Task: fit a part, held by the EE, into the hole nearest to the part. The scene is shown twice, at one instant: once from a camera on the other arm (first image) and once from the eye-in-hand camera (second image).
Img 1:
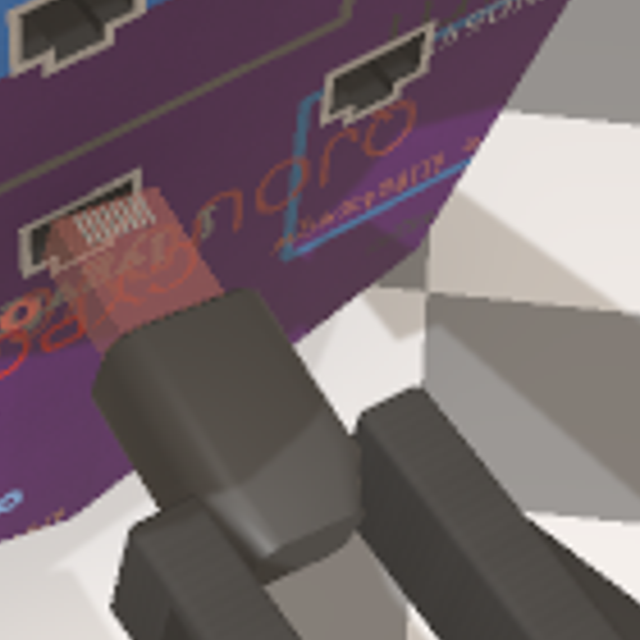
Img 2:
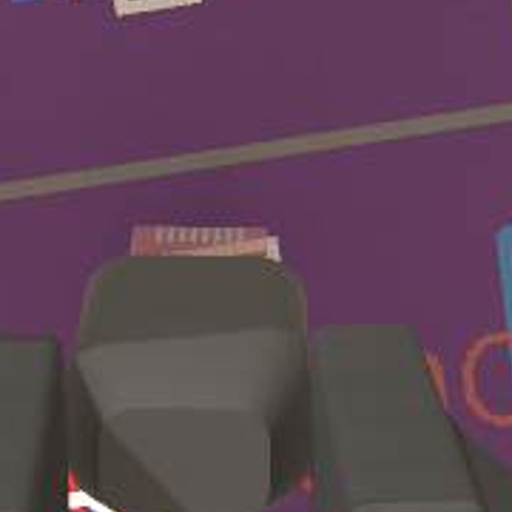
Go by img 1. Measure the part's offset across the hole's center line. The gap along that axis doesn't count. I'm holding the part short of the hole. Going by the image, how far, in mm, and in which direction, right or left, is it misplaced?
1.4 mm, right
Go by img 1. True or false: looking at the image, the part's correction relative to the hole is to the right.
False
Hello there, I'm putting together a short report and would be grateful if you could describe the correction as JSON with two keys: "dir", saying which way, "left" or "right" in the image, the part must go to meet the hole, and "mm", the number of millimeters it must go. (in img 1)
{"dir": "left", "mm": 1.4}
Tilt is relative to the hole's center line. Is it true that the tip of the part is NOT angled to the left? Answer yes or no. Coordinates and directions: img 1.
yes
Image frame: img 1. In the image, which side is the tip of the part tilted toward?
Right
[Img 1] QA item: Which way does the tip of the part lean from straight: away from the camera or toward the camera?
The tip leans 3° toward the camera.
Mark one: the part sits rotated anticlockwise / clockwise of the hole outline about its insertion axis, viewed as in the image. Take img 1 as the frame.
clockwise
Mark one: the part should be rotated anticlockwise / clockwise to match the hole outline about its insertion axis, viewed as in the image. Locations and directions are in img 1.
anticlockwise
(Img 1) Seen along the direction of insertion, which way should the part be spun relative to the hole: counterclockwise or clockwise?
It should be spun counterclockwise.
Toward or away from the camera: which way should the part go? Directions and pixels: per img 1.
Away from the camera
